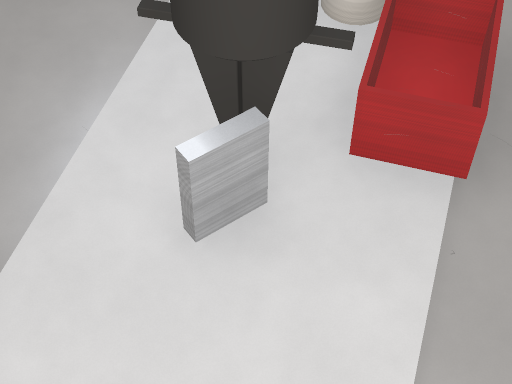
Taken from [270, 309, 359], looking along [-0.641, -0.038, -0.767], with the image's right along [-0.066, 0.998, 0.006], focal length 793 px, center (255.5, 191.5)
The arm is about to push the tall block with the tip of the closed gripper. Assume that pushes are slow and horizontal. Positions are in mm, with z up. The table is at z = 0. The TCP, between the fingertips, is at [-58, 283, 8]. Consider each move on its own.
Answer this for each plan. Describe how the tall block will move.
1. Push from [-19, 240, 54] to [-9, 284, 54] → It starts to tip over.
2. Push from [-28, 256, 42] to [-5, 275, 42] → It starts to tip over.
